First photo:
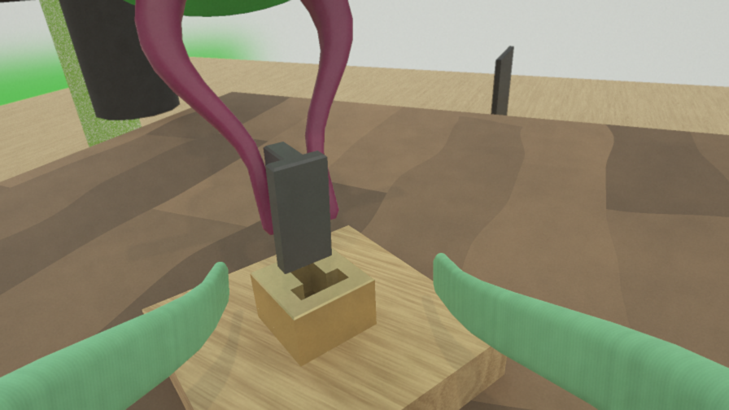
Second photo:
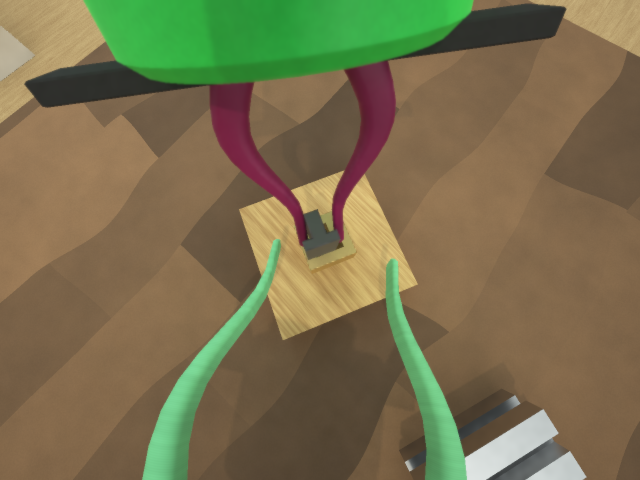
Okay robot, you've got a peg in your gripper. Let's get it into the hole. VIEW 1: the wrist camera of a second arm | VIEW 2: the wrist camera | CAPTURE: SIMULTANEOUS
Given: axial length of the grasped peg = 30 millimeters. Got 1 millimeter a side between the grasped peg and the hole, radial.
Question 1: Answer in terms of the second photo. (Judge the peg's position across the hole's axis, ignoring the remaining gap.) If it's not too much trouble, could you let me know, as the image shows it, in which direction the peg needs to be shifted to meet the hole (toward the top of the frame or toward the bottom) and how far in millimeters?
Toward the top of the frame, 4.5 mm
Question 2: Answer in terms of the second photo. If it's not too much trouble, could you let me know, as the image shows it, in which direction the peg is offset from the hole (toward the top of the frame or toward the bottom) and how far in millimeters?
Toward the bottom of the frame, 4.5 mm
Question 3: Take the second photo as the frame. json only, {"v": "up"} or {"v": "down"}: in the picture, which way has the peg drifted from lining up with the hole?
{"v": "down"}
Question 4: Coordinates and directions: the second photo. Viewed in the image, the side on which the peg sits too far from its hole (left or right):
Left
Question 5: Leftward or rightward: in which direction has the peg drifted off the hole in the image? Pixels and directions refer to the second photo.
Leftward
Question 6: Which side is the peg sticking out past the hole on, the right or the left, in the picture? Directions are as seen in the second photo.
left
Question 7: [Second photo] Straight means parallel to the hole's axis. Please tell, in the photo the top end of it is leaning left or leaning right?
right
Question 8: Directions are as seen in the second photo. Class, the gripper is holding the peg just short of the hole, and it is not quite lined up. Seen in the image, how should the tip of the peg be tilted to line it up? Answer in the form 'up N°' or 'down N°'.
down 3°
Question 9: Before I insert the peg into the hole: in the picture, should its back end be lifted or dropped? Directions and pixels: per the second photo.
Lifted
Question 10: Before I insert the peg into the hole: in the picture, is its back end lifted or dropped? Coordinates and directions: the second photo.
Dropped
